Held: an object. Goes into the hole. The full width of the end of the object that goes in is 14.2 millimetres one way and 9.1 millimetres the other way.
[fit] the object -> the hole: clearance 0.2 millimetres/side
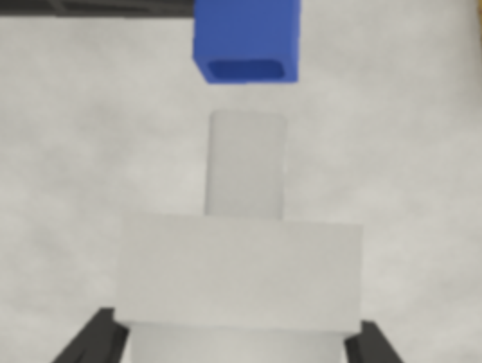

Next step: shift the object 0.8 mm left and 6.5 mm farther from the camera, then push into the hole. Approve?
Not yet. Tilt the object's back end 2° farther from the camera, pivoting on its tip. Roll it 11° counterclockwise, as seen from its back end. Then make that move, and slide it straight in.
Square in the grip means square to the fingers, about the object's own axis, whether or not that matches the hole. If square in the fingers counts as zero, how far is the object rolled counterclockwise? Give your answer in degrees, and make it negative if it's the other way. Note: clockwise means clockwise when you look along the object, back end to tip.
0
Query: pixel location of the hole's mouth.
x=246, y=70
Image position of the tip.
x=248, y=120
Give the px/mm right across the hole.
5.1
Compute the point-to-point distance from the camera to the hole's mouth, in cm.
14.8 cm
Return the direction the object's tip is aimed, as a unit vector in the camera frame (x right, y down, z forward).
[0.05, -0.99, 0.15]
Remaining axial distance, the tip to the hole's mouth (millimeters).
12.3 mm
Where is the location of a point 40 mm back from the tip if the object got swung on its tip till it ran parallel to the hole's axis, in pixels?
x=238, y=337
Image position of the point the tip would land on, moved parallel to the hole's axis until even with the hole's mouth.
x=251, y=56
